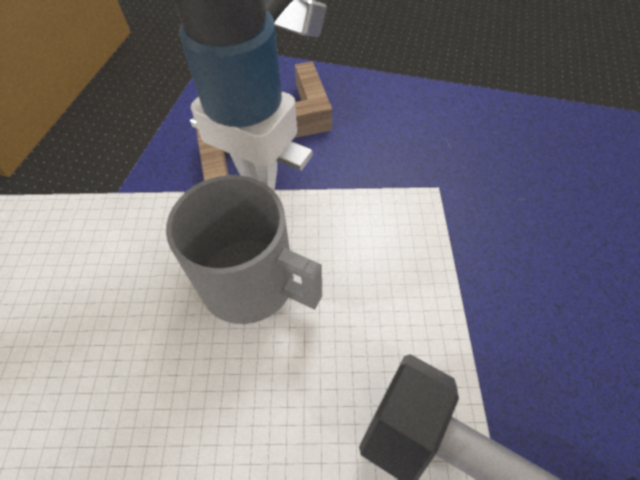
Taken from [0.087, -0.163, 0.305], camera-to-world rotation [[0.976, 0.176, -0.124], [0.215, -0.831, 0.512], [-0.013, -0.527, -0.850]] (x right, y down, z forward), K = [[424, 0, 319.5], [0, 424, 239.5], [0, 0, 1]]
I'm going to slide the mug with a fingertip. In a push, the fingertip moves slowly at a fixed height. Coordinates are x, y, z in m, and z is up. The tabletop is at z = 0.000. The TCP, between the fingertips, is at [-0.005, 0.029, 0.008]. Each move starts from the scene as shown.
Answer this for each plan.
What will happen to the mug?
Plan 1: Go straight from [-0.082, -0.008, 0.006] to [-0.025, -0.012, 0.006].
It slides, and turns clockwise by about 10° (seen from above).
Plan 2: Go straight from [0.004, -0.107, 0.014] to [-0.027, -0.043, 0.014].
It slides, and turns clockwise by about 30° (seen from above).
